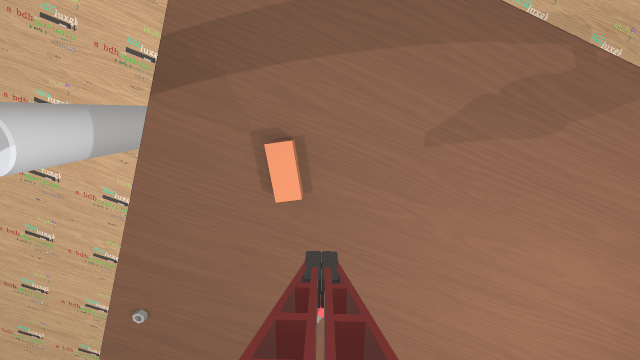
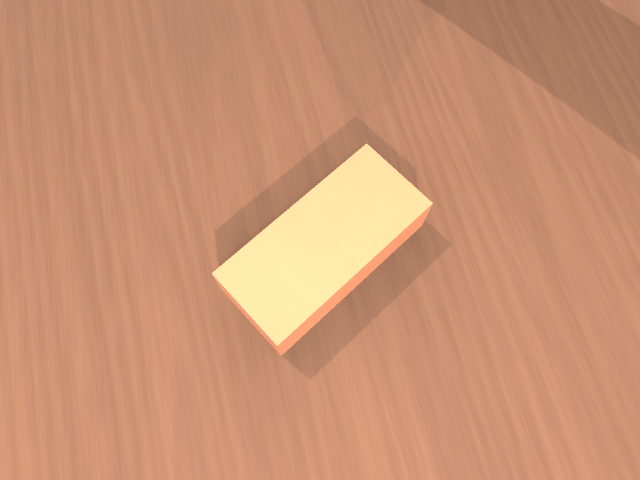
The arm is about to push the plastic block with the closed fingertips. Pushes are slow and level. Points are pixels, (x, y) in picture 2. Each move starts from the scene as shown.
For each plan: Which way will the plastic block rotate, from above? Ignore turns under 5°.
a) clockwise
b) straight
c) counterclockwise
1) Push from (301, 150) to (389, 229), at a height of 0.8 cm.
a
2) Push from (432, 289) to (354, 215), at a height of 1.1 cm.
c
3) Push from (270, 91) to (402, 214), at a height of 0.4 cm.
a
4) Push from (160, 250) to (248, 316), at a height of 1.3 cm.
c
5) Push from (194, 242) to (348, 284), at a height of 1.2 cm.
c
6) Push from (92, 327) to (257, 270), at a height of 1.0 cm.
b
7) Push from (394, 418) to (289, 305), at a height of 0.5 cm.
a
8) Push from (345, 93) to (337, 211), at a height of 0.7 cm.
a
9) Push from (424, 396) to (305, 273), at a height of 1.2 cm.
a
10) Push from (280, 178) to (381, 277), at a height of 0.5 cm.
a
